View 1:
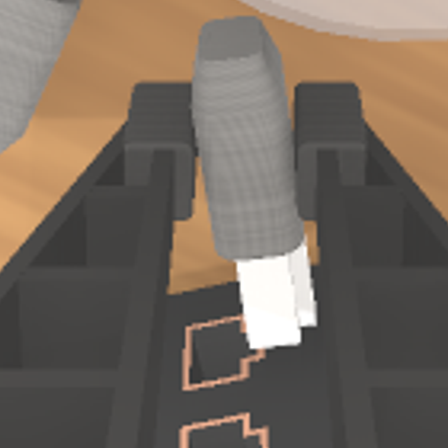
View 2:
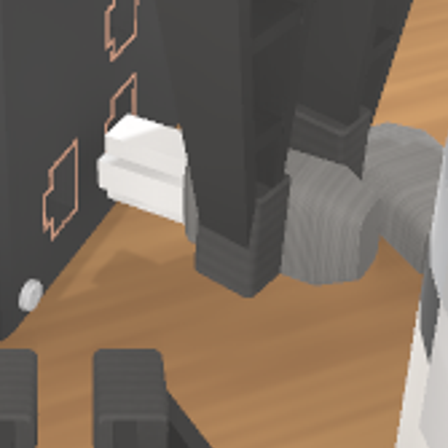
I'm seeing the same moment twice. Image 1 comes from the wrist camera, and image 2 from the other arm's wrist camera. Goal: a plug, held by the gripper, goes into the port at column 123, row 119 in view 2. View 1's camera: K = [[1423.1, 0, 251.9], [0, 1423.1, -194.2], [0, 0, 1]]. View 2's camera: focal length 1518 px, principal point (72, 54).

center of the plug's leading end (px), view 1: (274, 318)
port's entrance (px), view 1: (215, 351)
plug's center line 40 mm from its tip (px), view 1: (232, 51)
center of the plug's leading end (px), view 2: (116, 155)
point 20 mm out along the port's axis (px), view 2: (239, 155)
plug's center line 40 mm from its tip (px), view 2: (357, 235)
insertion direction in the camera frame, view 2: [-0.88, -0.25, 0.39]
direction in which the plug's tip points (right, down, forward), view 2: [-0.84, -0.25, 0.48]
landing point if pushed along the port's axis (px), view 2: (98, 149)
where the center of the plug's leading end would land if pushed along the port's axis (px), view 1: (279, 338)
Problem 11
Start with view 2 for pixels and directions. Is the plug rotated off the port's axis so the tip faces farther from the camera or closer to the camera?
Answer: farther
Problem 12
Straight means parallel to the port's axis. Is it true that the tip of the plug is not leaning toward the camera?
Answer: Yes
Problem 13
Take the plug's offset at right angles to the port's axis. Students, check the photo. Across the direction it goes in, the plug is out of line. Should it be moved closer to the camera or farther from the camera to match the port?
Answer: Farther
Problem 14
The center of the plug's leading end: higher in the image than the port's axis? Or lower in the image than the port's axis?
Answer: lower
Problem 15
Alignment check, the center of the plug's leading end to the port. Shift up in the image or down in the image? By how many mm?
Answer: up, 5.6 mm
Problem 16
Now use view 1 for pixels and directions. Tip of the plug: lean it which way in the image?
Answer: Right
